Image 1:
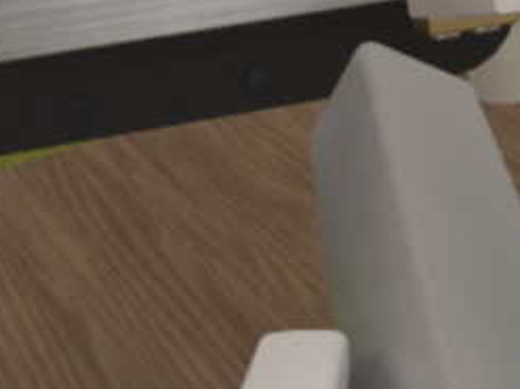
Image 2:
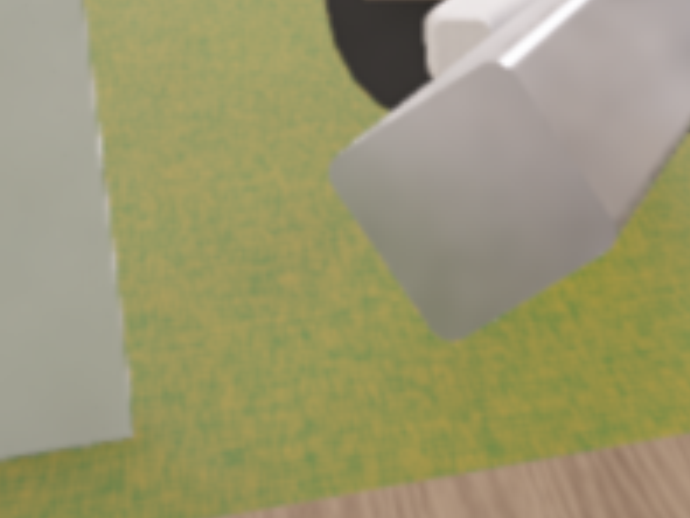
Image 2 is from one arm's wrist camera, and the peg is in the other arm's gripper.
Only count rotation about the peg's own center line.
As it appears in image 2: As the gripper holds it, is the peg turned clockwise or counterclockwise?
counterclockwise
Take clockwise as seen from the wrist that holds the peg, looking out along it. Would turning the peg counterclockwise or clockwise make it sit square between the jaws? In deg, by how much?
29.3° counterclockwise
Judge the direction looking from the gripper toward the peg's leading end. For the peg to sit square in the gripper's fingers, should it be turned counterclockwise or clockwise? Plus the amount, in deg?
29.3° counterclockwise
